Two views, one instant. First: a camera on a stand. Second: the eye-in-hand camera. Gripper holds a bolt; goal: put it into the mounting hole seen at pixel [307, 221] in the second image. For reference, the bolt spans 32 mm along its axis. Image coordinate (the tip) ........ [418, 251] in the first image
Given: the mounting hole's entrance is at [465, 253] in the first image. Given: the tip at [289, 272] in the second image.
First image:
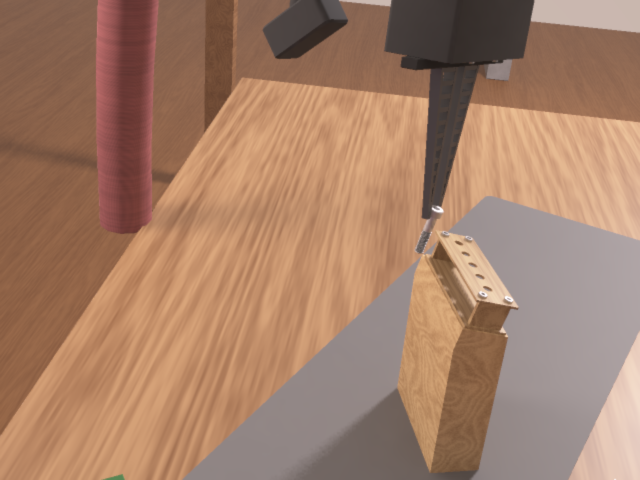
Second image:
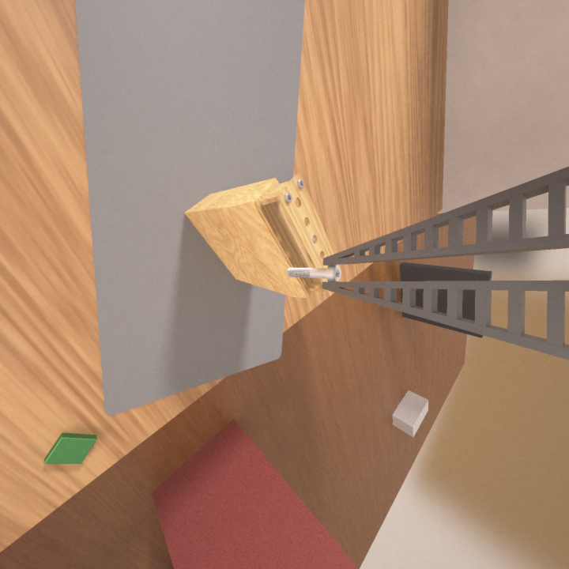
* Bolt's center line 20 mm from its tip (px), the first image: [429, 225]
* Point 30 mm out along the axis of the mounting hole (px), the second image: [348, 214]
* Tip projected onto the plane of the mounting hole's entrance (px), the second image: [289, 272]
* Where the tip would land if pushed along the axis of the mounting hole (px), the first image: [418, 251]

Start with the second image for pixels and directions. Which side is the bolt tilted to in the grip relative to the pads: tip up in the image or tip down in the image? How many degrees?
3° up

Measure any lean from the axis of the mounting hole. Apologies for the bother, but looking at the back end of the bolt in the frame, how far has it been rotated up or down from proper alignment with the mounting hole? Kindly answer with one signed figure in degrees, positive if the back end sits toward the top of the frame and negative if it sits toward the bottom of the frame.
-3°

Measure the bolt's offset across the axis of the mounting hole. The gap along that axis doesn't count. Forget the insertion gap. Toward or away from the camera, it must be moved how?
Away from the camera

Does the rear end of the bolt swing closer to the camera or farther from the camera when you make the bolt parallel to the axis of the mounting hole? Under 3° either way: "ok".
ok

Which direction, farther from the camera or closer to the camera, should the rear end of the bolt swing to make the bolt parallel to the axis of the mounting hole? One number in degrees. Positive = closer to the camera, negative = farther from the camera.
1
